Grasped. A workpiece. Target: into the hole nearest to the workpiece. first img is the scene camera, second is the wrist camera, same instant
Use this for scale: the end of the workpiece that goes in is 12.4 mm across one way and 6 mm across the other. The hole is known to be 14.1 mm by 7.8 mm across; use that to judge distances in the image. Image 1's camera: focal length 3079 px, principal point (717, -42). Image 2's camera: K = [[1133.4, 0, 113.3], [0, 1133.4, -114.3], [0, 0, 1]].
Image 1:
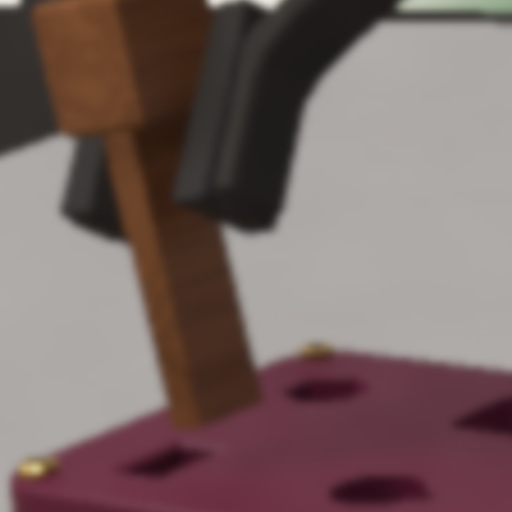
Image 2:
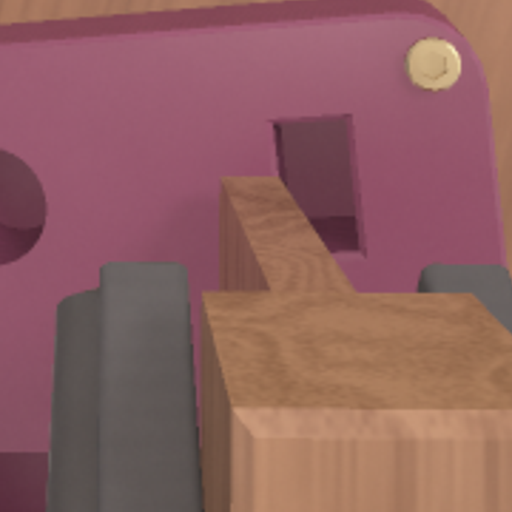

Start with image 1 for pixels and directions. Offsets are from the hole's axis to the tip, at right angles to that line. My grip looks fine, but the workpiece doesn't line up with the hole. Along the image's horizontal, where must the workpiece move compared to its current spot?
To the left of it.

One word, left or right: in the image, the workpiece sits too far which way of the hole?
right

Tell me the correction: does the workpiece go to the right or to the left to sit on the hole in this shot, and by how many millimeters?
To the left, 7 millimeters

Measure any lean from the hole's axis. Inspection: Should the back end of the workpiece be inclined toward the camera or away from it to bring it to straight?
The back end should be inclined 7° toward the camera.

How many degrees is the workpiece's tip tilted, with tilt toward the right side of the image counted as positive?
9°

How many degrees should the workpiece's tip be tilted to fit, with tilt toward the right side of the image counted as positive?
-9°

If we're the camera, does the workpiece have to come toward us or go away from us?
away from us

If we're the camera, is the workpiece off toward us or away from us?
toward us
